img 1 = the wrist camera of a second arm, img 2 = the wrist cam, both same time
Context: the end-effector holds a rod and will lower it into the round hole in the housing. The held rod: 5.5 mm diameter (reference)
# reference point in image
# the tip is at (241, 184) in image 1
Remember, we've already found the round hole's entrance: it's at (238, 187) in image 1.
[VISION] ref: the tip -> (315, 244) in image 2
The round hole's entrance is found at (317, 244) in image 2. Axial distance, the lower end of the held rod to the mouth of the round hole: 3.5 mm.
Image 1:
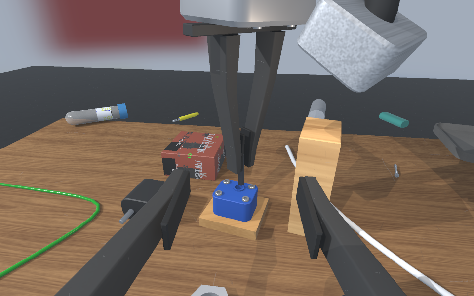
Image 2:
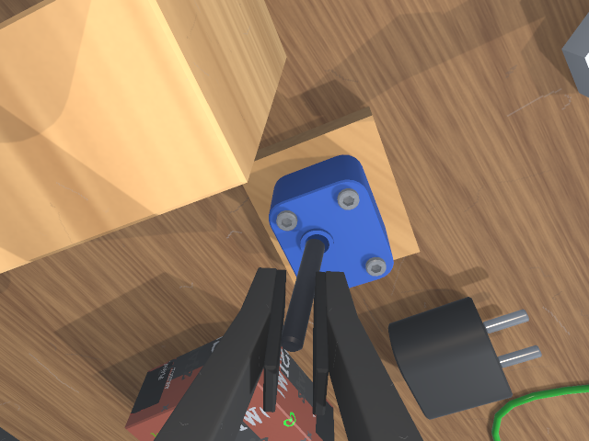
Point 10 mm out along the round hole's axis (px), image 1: (239, 177)
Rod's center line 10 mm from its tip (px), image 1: (241, 173)
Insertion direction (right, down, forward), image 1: [-0.01, 0.89, 0.46]
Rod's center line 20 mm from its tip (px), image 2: (302, 298)
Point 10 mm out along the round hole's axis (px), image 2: (316, 264)
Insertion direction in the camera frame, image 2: [0.05, -0.50, 0.87]
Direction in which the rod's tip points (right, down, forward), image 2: [0.20, -0.64, 0.74]
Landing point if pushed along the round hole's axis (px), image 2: (315, 237)
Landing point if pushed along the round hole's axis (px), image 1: (241, 188)
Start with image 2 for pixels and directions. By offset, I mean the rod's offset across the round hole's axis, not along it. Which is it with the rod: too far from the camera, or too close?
Too close to the camera, 2.4 mm.
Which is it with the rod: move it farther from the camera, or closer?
Move it farther from the camera, 2.4 mm.
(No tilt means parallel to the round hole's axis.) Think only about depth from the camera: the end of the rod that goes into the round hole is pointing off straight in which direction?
Toward the camera
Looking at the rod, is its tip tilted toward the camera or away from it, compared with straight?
toward
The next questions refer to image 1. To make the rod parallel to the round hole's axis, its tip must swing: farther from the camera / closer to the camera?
Farther
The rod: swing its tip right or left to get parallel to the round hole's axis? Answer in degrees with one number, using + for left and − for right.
2
